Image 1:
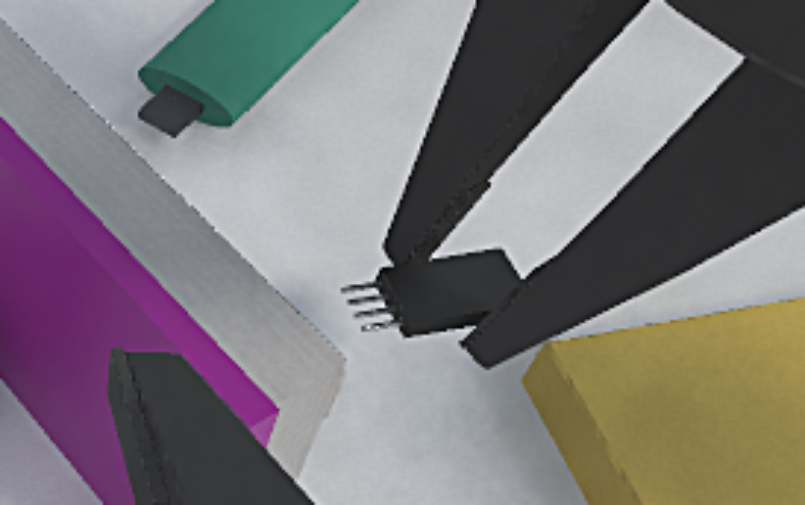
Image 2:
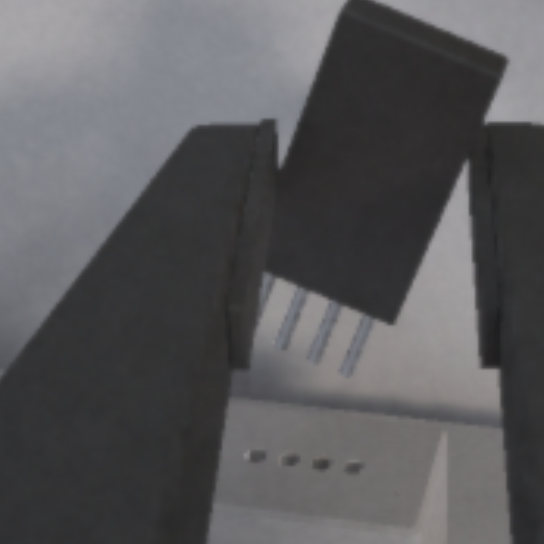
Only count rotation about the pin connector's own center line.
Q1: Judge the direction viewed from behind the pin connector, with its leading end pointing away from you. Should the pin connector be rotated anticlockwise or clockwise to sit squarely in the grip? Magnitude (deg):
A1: Anticlockwise, 12 degrees
